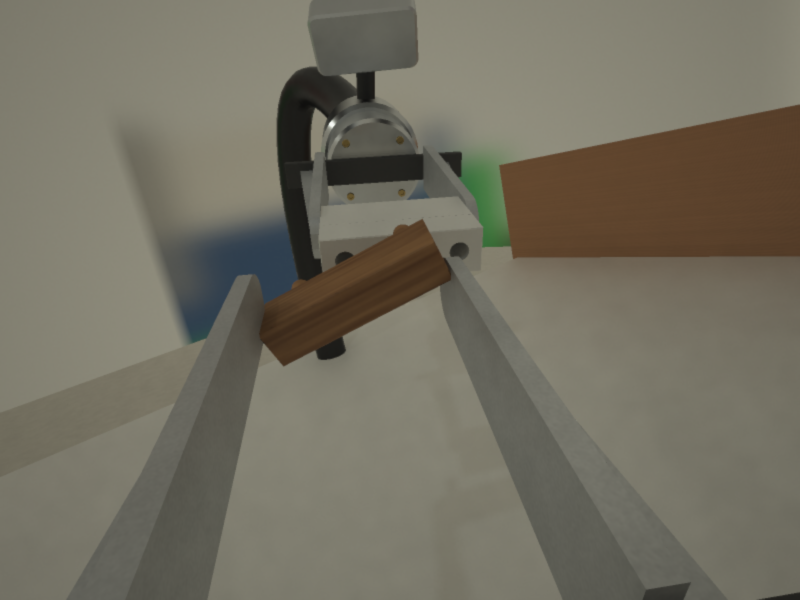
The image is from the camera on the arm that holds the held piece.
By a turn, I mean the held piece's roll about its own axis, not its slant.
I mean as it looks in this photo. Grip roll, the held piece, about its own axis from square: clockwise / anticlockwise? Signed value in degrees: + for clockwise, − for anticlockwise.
-25
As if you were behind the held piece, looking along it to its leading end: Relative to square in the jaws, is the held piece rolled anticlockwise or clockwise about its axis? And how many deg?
25 degrees anticlockwise
